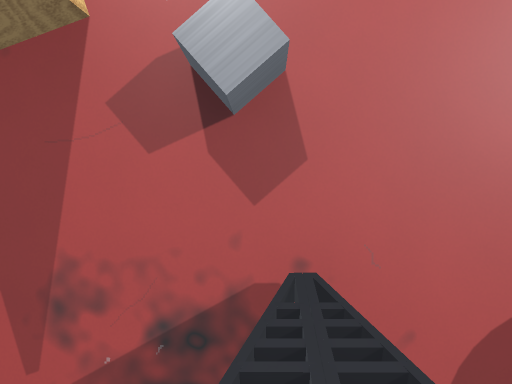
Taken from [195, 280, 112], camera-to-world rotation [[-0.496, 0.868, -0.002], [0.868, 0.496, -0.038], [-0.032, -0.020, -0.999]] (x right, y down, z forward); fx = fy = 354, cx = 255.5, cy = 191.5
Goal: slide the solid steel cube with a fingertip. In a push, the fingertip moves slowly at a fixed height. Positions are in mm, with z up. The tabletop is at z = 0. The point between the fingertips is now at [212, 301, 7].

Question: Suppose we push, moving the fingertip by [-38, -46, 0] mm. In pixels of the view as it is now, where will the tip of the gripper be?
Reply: [230, 94]

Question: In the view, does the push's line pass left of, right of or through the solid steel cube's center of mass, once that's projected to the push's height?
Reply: Left of it

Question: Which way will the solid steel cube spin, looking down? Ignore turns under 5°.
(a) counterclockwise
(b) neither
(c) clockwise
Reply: c

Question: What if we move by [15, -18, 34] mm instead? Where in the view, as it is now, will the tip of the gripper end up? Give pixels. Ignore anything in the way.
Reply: [203, 345]

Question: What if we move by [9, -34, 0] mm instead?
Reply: [188, 253]
